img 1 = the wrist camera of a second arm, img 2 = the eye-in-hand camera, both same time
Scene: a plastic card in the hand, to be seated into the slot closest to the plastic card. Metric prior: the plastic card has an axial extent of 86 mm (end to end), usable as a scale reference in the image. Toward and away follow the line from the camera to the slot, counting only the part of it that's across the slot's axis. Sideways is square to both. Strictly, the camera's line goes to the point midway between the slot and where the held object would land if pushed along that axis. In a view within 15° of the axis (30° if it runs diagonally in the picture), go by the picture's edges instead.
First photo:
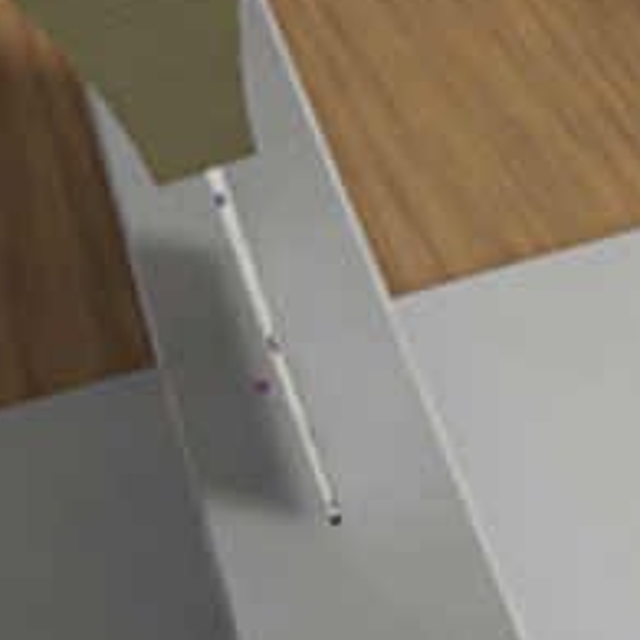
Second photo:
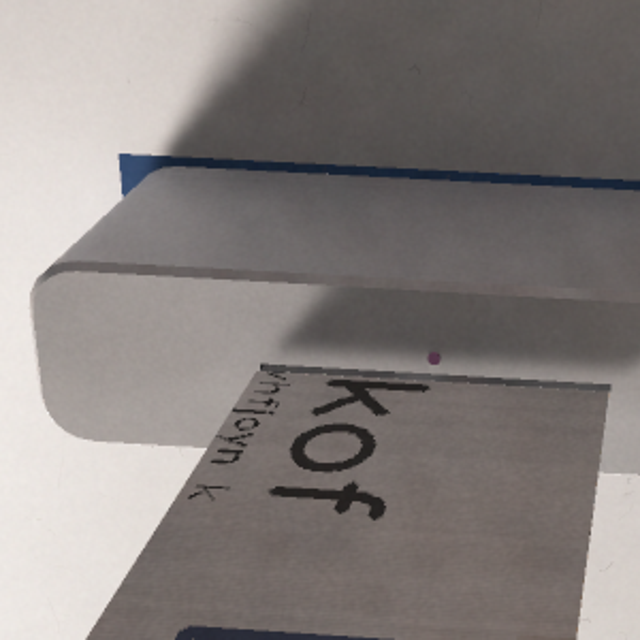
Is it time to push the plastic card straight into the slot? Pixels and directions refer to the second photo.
Yes. It's lined up and straight, so slide it straight in.
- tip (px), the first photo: (286, 372)
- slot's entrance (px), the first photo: (288, 379)
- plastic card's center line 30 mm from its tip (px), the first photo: (224, 201)
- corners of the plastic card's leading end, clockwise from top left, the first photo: (243, 255), (249, 253), (335, 507), (328, 509)
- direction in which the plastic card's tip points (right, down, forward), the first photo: [0.21, 0.75, 0.63]
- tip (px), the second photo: (431, 383)
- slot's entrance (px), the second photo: (434, 377)
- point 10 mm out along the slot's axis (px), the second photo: (419, 417)
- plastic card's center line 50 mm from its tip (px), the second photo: (335, 636)
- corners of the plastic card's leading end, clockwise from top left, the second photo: (266, 370), (599, 390), (599, 395), (266, 375)
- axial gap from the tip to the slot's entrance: 1.4 mm
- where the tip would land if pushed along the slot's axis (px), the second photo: (434, 377)
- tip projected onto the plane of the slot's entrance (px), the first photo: (288, 380)
